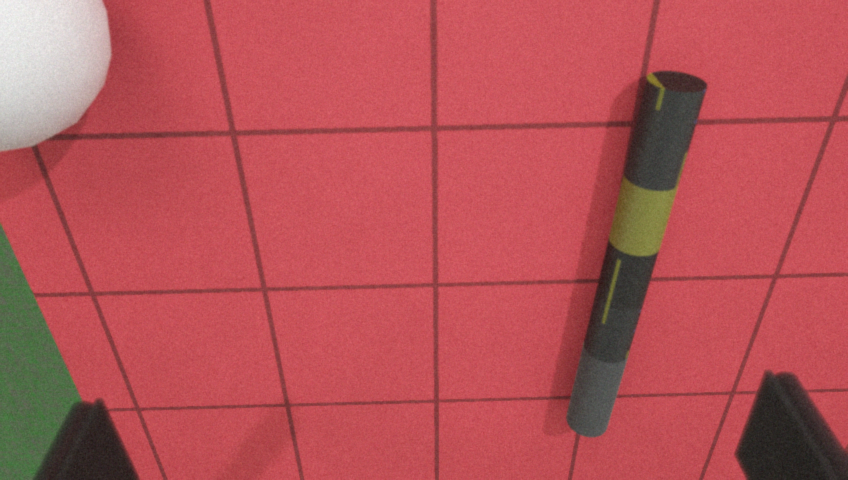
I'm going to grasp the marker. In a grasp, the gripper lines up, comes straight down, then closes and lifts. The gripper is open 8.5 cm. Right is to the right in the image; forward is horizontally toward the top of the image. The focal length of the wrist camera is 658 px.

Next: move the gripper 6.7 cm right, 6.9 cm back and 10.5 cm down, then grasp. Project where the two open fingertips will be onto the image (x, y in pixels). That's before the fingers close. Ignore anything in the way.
(497, 311) and (756, 300)

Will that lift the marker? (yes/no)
no
